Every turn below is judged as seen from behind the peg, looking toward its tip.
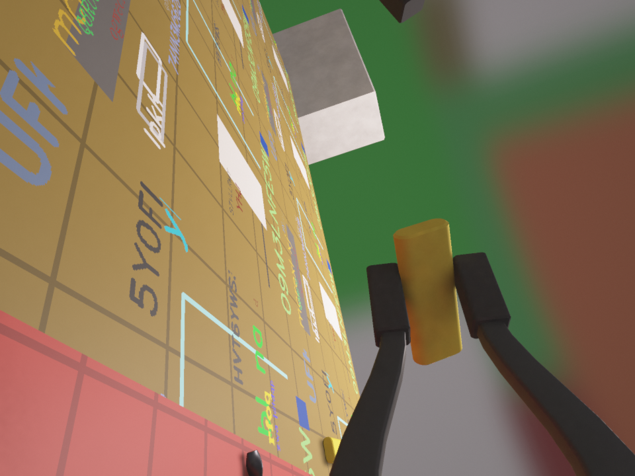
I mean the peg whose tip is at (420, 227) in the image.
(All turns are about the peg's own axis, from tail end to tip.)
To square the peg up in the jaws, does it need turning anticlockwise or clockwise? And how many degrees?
19 degrees anticlockwise
